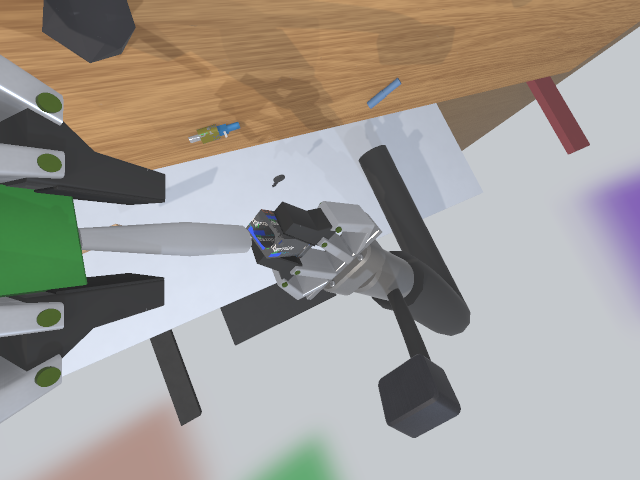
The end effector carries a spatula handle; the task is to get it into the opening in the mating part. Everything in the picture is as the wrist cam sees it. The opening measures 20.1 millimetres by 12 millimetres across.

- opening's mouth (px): (263, 233)
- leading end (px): (247, 239)
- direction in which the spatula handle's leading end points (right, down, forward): [0.45, 0.00, 0.89]
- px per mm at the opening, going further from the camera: 1.2
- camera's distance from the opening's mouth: 17.6 cm
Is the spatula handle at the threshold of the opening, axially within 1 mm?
no
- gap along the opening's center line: 20 mm
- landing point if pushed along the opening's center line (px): (269, 239)
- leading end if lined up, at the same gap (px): (241, 233)
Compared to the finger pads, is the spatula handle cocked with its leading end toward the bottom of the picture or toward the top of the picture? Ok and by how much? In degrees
0.0°
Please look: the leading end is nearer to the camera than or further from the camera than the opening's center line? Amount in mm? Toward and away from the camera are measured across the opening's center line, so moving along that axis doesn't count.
nearer, 5 mm
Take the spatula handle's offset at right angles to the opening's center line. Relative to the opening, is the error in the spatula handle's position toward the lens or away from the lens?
Toward the lens
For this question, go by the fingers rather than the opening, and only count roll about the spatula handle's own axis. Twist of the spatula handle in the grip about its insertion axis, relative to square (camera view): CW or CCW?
CCW
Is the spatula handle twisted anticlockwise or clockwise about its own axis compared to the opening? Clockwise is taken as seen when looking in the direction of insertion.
clockwise
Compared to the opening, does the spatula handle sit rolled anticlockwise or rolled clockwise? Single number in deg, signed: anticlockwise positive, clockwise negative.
-24.1
